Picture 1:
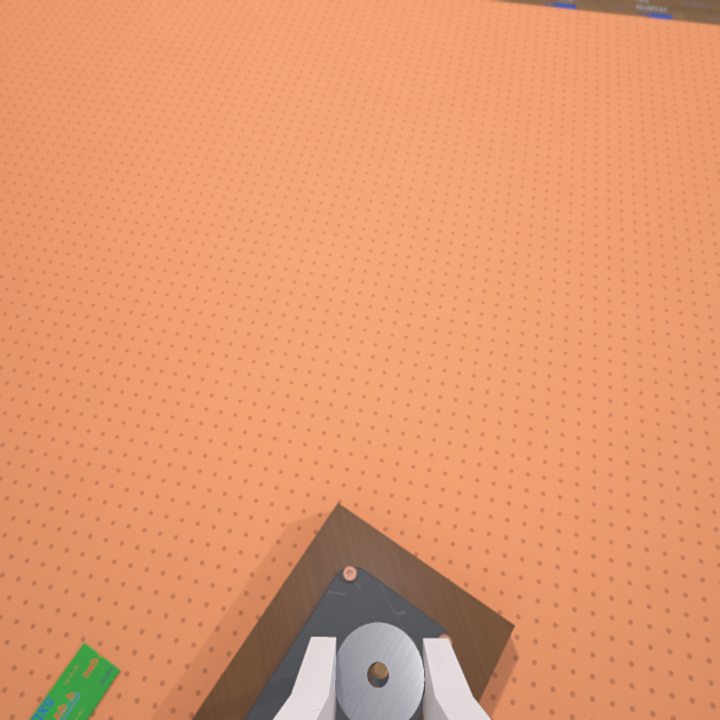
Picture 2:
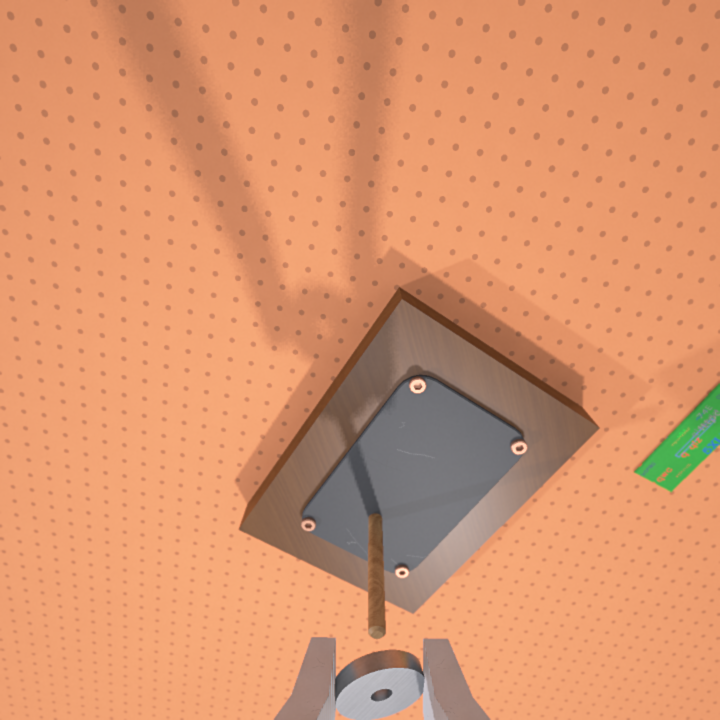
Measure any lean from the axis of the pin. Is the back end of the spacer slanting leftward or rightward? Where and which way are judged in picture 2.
It slants rightward.
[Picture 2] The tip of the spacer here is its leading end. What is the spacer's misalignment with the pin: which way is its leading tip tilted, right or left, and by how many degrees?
Left, 12 degrees
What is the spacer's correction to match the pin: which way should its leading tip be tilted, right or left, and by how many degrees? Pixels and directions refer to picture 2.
Right, 12 degrees
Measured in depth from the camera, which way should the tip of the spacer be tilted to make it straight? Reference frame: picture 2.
Away from the camera
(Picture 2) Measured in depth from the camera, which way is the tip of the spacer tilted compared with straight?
Toward the camera
